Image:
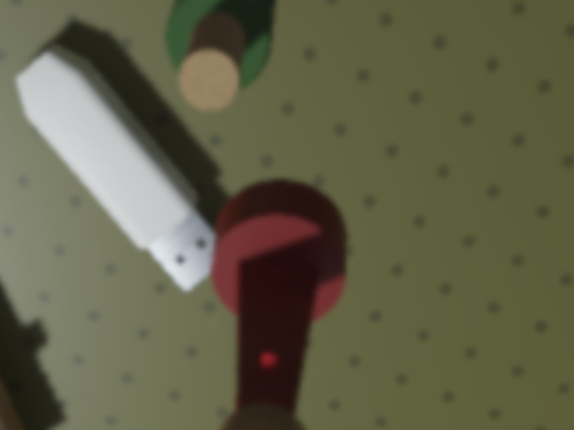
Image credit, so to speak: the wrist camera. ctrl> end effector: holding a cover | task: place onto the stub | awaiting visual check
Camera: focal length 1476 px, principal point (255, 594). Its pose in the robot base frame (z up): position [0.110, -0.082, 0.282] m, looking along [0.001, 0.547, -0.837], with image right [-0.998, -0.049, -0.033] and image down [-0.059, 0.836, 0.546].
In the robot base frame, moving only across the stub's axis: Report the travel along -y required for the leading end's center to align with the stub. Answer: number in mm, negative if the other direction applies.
+17.7

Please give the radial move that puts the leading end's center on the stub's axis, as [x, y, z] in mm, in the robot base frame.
[9.9, -17.7, 0.0]

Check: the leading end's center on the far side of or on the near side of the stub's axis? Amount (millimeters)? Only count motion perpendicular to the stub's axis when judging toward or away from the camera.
16.9 mm to the far side

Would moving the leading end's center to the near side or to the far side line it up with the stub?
near side

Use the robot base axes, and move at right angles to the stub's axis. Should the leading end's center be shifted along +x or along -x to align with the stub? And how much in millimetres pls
9.9 mm +x

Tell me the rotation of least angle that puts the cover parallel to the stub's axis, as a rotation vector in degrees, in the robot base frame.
[14, -1, 0]

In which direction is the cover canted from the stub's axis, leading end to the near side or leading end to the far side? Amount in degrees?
14° to the near side

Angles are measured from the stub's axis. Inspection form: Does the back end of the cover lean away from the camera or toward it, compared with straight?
The back end leans 14° away from the camera.
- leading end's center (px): (281, 235)
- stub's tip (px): (208, 80)
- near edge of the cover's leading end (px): (290, 178)
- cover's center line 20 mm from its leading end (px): (272, 332)
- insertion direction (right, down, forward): [0.03, -0.55, 0.84]
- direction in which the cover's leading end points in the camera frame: [0.06, -0.73, 0.68]

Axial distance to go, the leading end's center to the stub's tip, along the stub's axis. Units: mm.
Hard to tell when looking along the axis: about 0 to 11 mm. A side view would help.
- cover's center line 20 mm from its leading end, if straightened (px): (278, 295)
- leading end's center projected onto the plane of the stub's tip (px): (282, 227)
